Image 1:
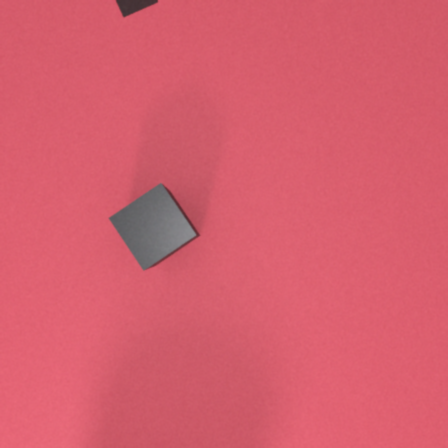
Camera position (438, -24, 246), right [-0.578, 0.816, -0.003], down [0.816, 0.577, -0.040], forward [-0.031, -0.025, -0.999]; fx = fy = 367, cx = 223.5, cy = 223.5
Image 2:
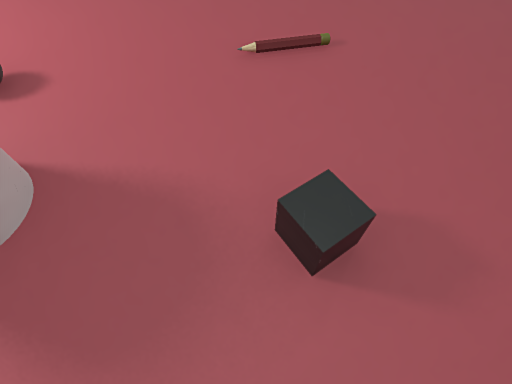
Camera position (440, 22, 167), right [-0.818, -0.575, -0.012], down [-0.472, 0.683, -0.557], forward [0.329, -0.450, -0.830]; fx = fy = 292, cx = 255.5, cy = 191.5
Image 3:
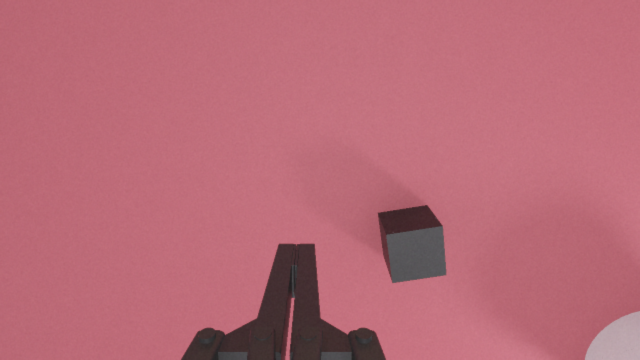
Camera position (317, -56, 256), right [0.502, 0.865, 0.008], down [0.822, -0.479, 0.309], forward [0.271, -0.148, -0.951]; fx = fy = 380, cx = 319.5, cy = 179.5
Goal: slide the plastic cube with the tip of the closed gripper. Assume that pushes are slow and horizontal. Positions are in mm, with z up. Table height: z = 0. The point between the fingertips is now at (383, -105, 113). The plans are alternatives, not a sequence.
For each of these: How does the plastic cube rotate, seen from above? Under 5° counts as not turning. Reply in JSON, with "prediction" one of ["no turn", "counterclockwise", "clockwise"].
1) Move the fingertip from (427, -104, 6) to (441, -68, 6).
{"prediction": "clockwise"}
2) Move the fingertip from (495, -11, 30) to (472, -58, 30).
{"prediction": "clockwise"}
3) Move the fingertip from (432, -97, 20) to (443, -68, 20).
{"prediction": "clockwise"}
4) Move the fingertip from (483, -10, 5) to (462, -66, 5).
{"prediction": "clockwise"}
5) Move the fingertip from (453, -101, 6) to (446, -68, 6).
{"prediction": "clockwise"}
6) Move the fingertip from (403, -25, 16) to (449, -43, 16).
{"prediction": "clockwise"}
